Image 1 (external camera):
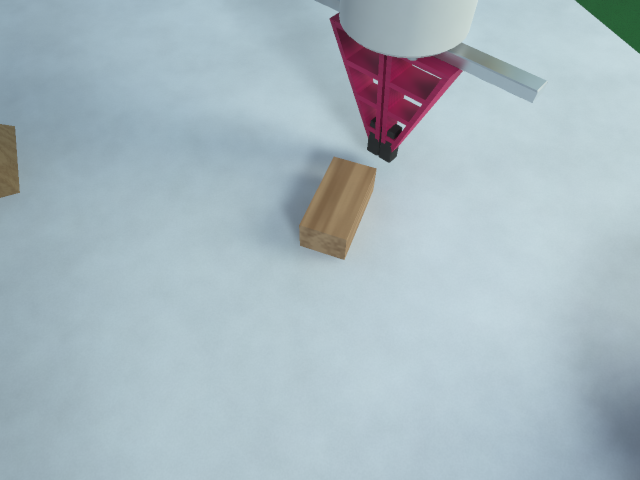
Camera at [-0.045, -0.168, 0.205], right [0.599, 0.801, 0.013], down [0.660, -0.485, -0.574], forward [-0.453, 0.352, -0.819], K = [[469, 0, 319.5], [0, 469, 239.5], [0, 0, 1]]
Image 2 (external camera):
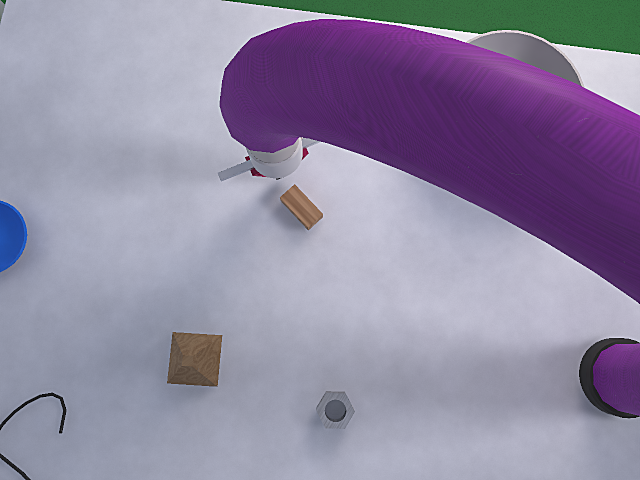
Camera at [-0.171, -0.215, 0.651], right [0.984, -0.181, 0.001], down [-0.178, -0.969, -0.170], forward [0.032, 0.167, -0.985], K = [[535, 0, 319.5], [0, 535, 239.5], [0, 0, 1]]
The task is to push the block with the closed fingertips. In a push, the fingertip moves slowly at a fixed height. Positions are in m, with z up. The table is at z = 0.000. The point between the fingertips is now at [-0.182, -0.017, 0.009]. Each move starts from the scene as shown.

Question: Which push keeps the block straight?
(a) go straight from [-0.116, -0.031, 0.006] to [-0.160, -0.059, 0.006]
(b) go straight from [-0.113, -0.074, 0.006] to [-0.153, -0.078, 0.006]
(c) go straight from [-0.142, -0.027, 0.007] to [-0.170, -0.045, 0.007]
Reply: (a)
